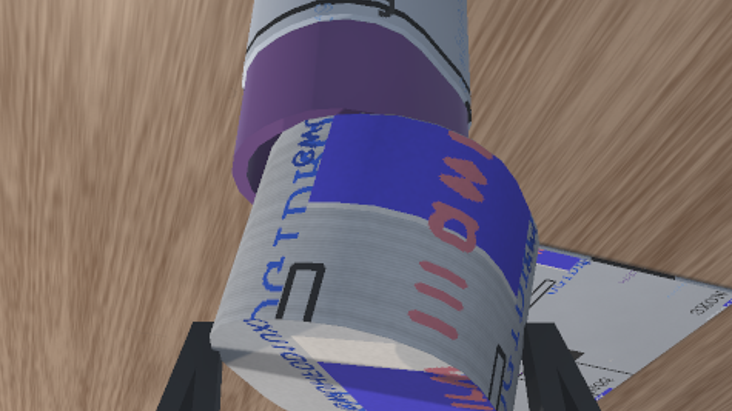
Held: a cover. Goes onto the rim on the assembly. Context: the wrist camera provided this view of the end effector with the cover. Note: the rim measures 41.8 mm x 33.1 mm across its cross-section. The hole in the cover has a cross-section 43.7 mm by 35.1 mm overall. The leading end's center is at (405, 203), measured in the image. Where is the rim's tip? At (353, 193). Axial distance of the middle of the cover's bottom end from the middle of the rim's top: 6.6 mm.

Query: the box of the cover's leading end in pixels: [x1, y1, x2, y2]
[272, 112, 537, 273]
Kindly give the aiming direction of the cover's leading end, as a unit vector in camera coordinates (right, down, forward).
[0.25, -0.85, 0.47]
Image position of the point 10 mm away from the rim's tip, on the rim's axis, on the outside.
(350, 243)
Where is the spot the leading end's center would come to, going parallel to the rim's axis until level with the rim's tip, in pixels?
(406, 169)
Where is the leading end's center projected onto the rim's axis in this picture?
(351, 226)
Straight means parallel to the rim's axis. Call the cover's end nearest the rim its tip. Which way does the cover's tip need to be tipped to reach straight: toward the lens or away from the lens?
Away from the lens, by 7°.
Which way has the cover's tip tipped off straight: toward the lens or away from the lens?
Toward the lens, by 7°.
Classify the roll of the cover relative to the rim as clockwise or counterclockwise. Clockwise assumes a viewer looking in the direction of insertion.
clockwise
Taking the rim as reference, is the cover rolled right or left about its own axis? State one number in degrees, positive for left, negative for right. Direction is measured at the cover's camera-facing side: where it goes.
-13
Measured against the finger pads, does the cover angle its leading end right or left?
right
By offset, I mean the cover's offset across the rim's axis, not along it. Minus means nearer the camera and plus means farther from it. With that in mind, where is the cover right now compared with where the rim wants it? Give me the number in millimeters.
-6.8 mm
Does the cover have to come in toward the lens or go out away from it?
out
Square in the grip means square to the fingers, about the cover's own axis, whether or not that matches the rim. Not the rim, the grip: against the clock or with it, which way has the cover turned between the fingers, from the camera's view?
against
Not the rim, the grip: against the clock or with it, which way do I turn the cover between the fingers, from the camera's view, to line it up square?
with
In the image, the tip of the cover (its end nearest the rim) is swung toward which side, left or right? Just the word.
right
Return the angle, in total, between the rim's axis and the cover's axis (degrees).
13°
